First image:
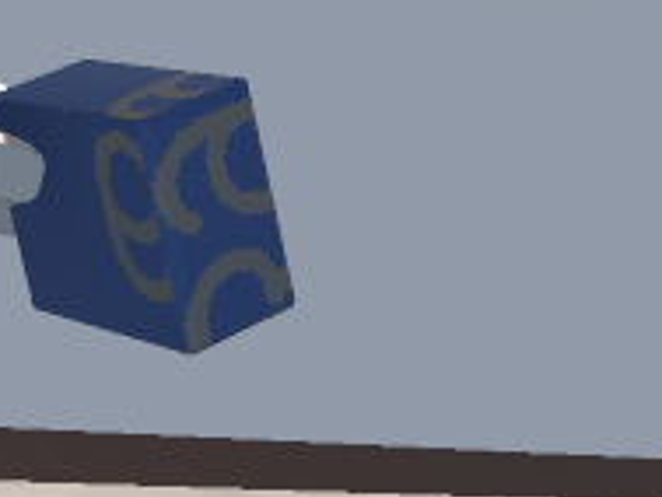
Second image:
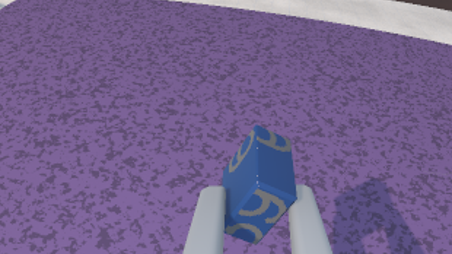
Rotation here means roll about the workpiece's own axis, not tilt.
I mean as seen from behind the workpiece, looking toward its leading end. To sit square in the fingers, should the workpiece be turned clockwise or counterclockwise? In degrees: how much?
Counterclockwise, 30.9 degrees

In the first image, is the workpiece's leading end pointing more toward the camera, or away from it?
Toward

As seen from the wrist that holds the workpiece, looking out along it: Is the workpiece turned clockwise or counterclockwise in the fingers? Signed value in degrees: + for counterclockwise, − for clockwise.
-30.9

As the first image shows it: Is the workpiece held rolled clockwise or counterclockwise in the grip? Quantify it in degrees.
Counterclockwise, 30.9 degrees

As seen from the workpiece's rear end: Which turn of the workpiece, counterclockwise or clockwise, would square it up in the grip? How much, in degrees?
Counterclockwise, 30.9 degrees
